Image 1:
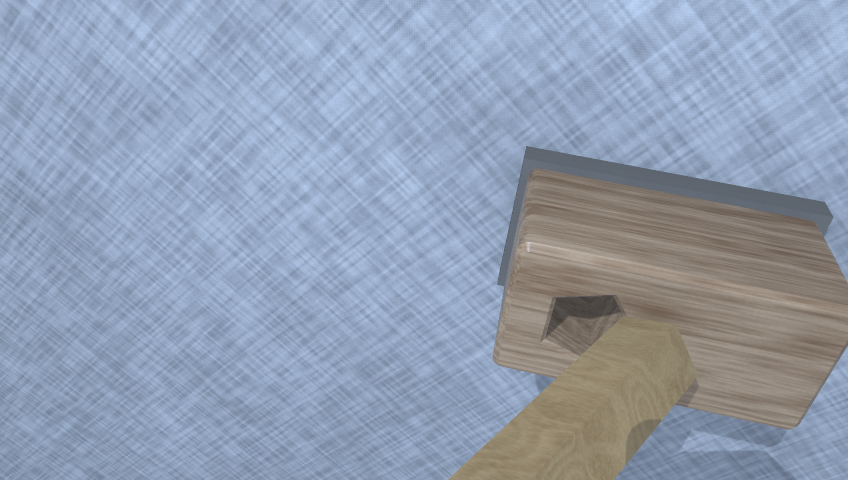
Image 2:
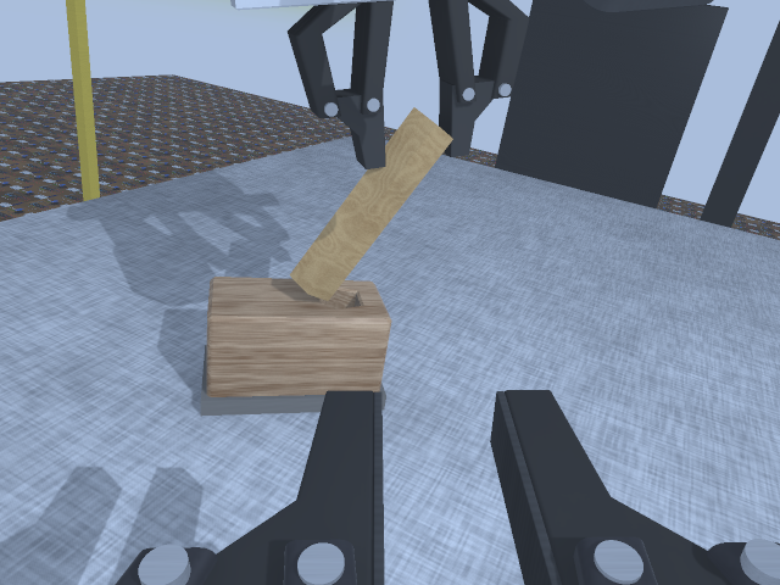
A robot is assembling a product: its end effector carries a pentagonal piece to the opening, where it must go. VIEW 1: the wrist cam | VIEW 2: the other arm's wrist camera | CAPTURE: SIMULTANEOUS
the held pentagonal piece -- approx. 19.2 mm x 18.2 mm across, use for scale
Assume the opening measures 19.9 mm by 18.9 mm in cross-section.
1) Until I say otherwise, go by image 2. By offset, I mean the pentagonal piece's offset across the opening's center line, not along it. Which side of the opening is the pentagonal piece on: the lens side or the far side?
the lens side
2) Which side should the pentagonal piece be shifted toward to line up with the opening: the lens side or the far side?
the far side
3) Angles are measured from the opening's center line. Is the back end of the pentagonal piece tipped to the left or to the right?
right
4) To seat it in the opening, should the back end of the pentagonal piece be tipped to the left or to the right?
left
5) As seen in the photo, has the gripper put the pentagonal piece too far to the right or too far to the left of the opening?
It has put it too far to the left.
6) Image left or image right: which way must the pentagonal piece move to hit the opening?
Image right
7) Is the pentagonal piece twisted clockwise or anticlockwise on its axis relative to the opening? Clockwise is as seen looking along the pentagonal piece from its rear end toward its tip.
Anticlockwise
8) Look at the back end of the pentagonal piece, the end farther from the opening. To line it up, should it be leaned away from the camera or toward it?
Toward it
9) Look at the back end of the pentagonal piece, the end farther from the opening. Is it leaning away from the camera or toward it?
Away
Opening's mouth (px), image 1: (587, 329)
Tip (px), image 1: (653, 353)
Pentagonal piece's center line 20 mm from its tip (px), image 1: (607, 402)
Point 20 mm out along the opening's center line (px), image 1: (587, 392)
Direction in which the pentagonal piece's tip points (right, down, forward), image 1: [0.66, -0.37, 0.65]
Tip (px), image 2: (309, 285)
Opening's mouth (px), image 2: (339, 297)
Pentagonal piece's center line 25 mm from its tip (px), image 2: (345, 238)
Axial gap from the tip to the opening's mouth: 6 mm
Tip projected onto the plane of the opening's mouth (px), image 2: (308, 299)
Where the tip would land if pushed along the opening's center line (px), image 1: (650, 335)
